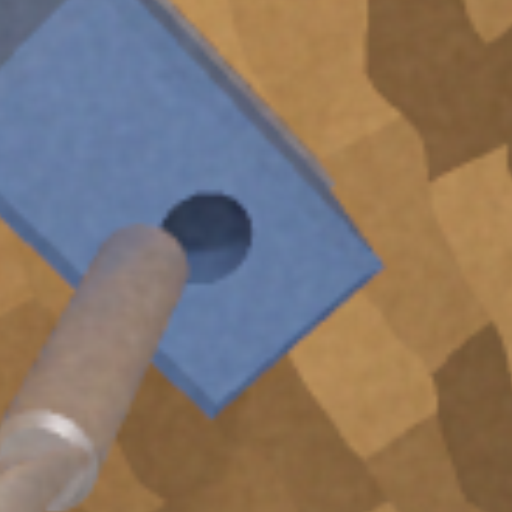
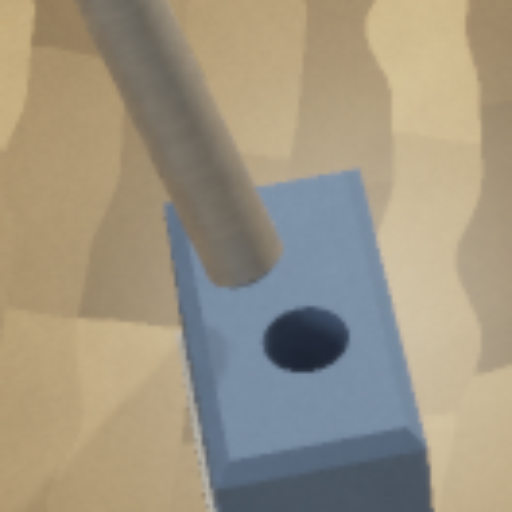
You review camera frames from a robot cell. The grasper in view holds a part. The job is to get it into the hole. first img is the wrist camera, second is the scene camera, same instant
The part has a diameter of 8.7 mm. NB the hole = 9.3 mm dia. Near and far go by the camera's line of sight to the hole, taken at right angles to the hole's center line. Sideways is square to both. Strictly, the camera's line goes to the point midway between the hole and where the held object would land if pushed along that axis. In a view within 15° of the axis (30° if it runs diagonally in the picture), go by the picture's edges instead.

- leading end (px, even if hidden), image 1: [143, 266]
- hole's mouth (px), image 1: [204, 239]
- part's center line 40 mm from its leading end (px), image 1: [41, 464]
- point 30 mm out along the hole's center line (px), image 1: [280, 379]
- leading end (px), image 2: [248, 267]
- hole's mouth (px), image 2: [305, 339]
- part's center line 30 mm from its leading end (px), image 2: [140, 40]
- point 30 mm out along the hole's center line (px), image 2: [282, 140]
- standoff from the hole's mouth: 7 mm
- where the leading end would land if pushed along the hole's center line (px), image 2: [254, 310]
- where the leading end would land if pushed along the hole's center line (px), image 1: [129, 237]
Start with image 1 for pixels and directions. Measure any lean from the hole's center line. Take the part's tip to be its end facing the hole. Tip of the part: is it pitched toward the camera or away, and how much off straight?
Away, 11.4°
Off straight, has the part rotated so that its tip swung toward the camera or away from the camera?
Away from the camera
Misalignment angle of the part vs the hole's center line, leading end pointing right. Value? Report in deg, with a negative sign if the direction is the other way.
+18.7
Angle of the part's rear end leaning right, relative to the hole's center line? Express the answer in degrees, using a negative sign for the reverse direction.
-18.7
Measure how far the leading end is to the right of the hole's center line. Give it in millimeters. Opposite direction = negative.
-6
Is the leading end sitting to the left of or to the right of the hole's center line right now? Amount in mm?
left, 6 mm
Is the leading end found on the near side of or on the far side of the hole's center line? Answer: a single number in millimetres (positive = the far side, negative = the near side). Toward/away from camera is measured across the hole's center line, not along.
-4
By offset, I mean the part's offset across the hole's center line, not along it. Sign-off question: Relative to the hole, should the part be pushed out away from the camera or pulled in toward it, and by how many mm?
Out away from the camera, 4 mm
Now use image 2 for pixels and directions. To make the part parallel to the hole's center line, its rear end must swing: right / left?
right
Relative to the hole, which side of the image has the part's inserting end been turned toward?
Right
